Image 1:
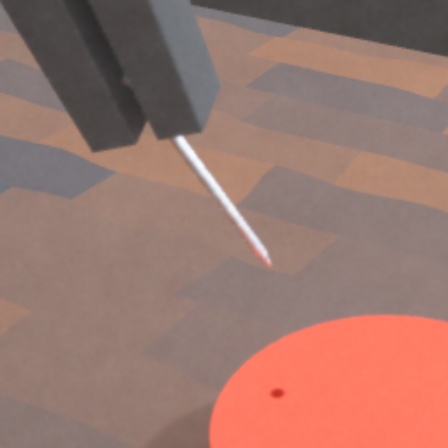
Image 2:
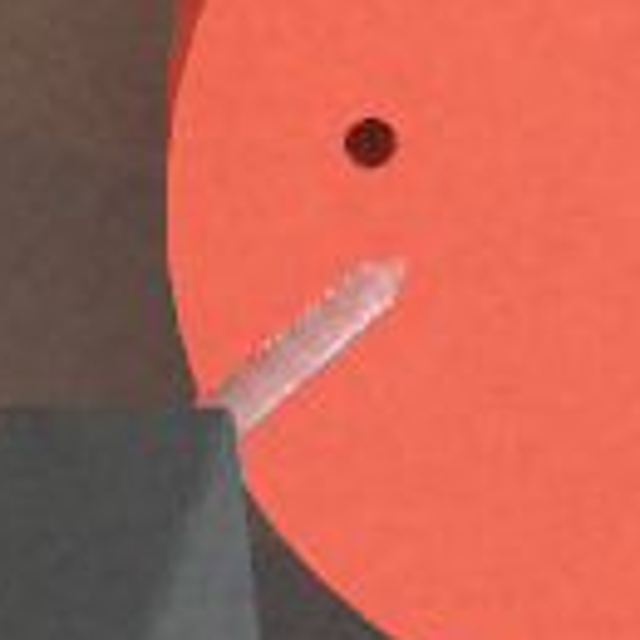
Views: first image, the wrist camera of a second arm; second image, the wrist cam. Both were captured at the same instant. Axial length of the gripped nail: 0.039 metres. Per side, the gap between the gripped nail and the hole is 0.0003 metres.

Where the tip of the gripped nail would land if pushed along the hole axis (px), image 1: [280, 383]
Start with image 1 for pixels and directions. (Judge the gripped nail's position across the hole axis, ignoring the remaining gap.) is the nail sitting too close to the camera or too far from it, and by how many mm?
too far from the camera, 2.6 mm
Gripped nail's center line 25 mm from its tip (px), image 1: [183, 148]
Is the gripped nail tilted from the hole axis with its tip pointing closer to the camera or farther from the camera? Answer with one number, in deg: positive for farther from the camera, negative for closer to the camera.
-5
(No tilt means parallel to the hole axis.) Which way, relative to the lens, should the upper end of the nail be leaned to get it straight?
Toward the lens
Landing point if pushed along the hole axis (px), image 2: [367, 93]
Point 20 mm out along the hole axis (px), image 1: [270, 302]
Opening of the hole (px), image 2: [370, 143]
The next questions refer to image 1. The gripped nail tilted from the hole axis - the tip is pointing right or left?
Right
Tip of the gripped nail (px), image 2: [404, 258]
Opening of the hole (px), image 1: [277, 393]
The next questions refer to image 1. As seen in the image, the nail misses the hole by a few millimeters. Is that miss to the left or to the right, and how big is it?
To the right, 0.6 mm
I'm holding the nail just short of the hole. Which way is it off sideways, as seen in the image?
Right.
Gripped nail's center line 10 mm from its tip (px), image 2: [295, 352]
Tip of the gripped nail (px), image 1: [271, 266]
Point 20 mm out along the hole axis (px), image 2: [399, 275]
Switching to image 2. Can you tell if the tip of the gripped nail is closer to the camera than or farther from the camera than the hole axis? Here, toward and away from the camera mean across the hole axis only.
Closer
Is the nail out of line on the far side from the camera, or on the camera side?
On the camera side, 2.6 mm.
